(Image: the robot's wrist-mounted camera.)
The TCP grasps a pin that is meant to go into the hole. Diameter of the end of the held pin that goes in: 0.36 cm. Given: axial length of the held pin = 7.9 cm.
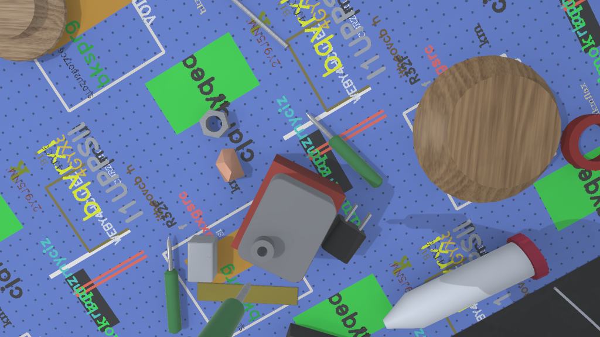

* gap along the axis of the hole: 43.7 mm
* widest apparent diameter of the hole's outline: 10 px
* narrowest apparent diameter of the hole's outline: 10 px
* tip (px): [250, 282]
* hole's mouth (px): [262, 251]
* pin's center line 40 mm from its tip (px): [223, 323]
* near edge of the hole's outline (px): [263, 246]

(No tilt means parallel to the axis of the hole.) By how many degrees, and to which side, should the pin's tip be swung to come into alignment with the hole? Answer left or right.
8 degrees, left

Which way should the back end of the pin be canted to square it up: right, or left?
It should be canted right.
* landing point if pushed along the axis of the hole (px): [259, 250]
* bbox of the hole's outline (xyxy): [257, 246, 267, 256]
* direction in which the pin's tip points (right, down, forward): [0.13, -0.08, 0.99]
